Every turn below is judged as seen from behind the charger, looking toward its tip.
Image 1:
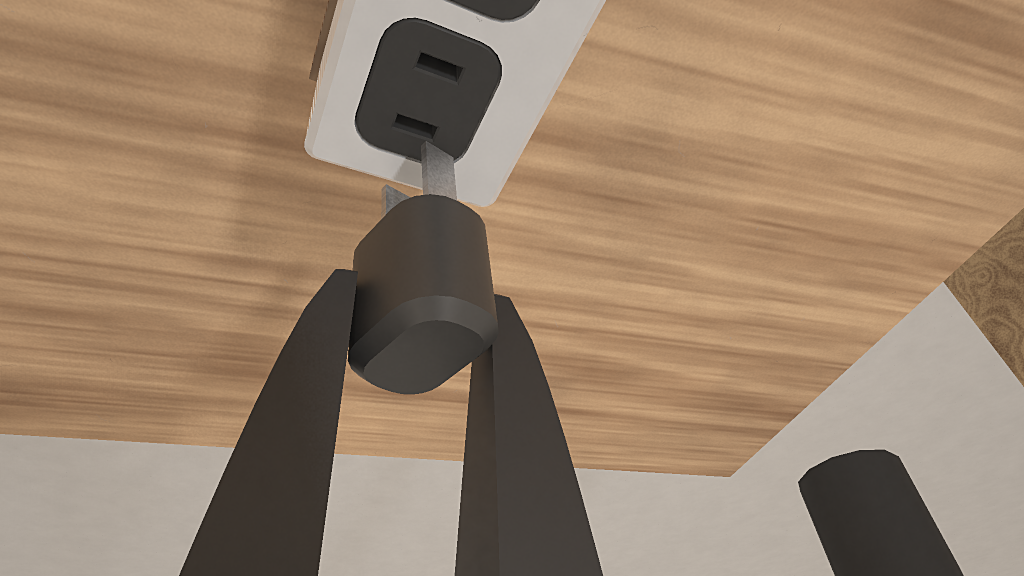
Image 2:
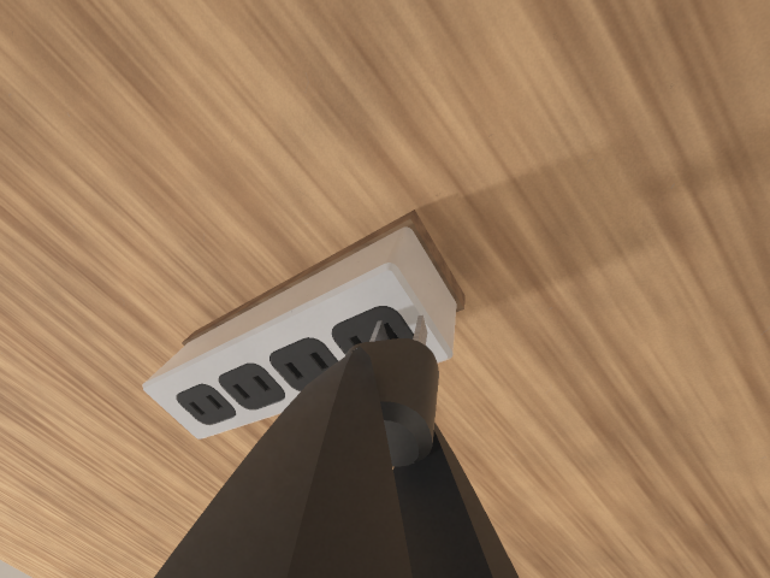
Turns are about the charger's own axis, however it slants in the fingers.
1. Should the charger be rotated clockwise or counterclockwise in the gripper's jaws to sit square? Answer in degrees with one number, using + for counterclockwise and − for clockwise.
24
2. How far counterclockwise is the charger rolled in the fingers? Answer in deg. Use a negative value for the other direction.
-24
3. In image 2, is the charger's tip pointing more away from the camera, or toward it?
away
